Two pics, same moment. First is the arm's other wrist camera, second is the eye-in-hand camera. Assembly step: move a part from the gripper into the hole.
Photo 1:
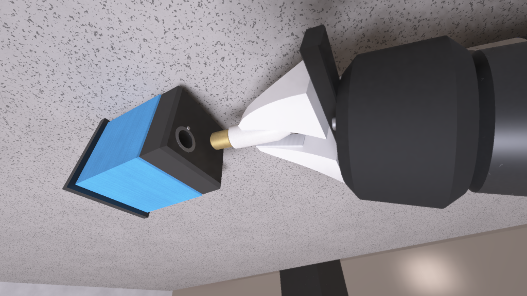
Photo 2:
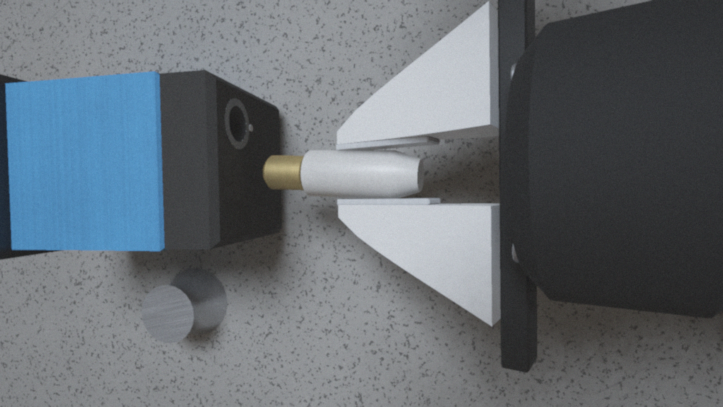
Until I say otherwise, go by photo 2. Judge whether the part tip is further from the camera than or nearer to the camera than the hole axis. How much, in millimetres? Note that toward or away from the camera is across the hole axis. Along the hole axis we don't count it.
4 mm further
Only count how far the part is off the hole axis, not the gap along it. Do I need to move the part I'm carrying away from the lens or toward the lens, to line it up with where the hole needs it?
I need to move it toward the lens.
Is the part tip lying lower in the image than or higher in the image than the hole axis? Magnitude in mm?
14 mm lower
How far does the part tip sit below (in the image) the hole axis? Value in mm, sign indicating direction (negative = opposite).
14
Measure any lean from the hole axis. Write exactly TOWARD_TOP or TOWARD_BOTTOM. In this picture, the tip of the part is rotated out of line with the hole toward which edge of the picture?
TOWARD_TOP
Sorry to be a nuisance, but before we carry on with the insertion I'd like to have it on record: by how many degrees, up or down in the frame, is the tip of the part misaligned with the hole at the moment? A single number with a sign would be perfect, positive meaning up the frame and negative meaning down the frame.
+2.0°
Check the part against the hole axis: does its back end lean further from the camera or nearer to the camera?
nearer
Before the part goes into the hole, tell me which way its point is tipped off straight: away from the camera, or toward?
Away
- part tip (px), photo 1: [213, 141]
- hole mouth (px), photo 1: [185, 139]
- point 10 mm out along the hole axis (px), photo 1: [200, 132]
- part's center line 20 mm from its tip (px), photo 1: [244, 134]
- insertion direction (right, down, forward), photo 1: [-0.89, 0.32, 0.34]
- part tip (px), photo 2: [269, 172]
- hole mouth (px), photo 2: [237, 123]
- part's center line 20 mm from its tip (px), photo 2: [330, 173]
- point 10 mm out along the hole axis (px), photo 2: [270, 122]
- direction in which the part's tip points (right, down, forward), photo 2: [-0.94, -0.04, 0.33]
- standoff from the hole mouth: 7 mm
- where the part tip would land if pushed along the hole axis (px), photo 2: [247, 172]
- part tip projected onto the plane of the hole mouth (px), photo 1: [204, 145]
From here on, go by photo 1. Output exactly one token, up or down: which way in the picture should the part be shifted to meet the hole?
up
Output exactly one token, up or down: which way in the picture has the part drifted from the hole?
down
